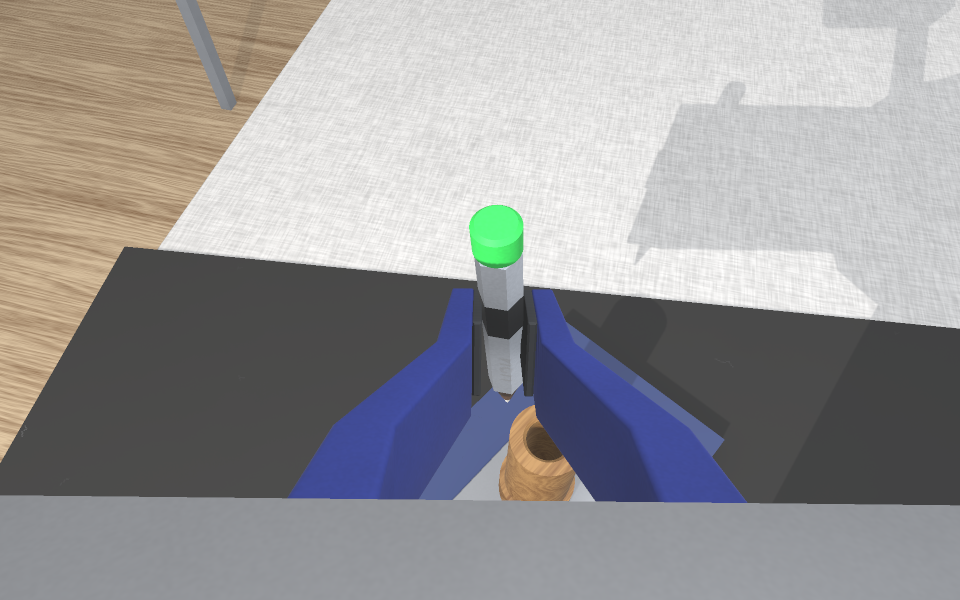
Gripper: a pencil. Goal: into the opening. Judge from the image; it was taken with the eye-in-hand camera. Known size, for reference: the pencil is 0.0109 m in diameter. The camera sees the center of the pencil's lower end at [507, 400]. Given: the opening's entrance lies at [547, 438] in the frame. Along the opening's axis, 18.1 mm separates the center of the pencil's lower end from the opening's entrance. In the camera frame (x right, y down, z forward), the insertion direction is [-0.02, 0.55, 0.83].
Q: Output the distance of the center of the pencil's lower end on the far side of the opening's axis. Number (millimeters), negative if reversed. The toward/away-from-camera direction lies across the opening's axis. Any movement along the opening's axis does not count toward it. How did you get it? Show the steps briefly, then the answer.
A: Bottom at [507, 400], opening at [547, 438]
Gap along the axis ≈ 18.1 mm
Pushed straight in, it lands at [505, 422]
Its miss has a component of 7.2 px further from the camera
Scale that way ≈ 2.68 px/mm
Offset = 7.2 / 2.68 = 2.7 mm
So: 2.7
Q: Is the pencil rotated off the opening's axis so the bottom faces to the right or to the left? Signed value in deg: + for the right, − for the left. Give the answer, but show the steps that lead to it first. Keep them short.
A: Bottom at [507, 400]
50 mm back along its center line: [502, 325]
If it were straight, that would be at [515, 318]
The difference has a component of 11.7 px to the left
At about 3.87 px/mm, that's 11.7 / 3.87 = 3.0 mm
Its rear end leans asin(3.0 / 50) = 3° that way, so its bottom points to the right
So: 3
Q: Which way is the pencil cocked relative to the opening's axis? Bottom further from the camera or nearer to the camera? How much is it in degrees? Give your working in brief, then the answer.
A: Bottom at [507, 400]
50 mm back along its center line: [502, 325]
If it were straight, that would be at [515, 318]
The difference has a component of 8.5 px nearer to the camera
At about 3.28 px/mm, that's 8.5 / 3.28 = 2.6 mm
Its rear end leans asin(2.6 / 50) = 3° that way, so its bottom points further from the camera
So: 3 deg further
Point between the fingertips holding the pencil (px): [501, 323]
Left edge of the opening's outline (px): [526, 434]
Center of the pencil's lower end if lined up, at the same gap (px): [553, 417]
